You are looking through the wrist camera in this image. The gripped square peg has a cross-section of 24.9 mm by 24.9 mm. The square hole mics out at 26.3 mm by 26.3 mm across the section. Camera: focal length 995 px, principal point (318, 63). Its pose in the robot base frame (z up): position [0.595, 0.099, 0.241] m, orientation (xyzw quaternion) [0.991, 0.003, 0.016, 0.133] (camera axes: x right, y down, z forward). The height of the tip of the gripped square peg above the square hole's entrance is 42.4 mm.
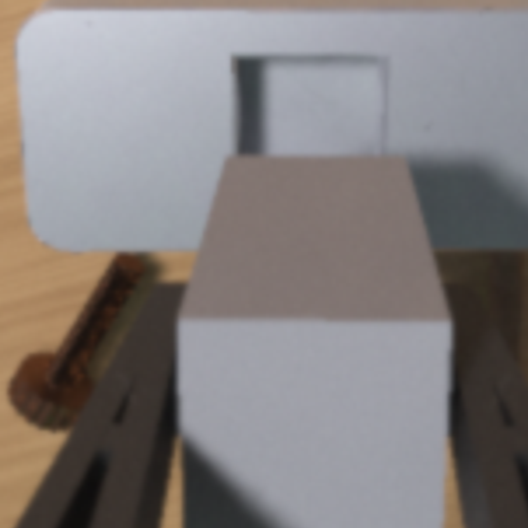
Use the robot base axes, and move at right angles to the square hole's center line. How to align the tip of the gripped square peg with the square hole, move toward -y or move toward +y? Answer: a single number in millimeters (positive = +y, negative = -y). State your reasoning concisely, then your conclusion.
Move to the right ≈ 0.4 mm, along [1.00, 0.07, 0.00]
Move away from the viewer ≈ -1.9 mm, along [0.07, -1.00, 0.00]
y: 0.4 × 0.07 + -1.9 × -1.0 = 1.9 mm
=> 1.9
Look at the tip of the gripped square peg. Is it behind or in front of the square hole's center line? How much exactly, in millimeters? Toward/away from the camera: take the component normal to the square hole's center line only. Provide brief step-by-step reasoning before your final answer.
Tip at (315, 239), square hole at (310, 128)
Gap along the axis ≈ 42.4 mm
Pushed straight in, it lands at (308, 138)
Its miss has a component of 9.7 px away from the viewer
Scale that way ≈ 5.18 px/mm
Offset = 9.7 / 5.18 = 1.9 mm
=> 1.9 mm behind
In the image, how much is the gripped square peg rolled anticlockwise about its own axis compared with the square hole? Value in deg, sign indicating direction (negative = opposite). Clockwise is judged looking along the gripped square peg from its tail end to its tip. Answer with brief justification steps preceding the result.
Across its tip, its midline runs from (227, 238) to (402, 240)
Matched to the square hole, that would run from (227, 238) to (402, 240)
So it's rolled about 0°
=> 0
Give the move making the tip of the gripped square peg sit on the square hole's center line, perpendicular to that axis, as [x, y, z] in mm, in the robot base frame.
[0.3, 1.9, 0.0]
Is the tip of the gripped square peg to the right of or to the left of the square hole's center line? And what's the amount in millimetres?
0.4 mm left
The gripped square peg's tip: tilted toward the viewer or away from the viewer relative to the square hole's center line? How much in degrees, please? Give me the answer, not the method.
3° away
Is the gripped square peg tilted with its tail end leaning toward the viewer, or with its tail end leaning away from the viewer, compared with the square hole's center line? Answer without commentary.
toward
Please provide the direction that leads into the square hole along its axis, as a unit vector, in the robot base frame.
[0.00, 0.00, -1.00]
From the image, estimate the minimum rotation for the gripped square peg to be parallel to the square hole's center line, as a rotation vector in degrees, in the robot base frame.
[3, 2, 0]
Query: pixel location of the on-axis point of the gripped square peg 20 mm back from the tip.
(314, 303)
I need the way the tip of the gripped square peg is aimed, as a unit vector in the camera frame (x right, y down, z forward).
[0.00, -0.21, 0.98]
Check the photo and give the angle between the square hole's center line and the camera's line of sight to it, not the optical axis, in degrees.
19
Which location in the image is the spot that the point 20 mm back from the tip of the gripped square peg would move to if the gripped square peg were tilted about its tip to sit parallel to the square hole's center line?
(319, 310)
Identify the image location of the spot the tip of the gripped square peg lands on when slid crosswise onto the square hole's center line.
(317, 227)
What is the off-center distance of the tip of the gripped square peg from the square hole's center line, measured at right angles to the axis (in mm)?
1.9
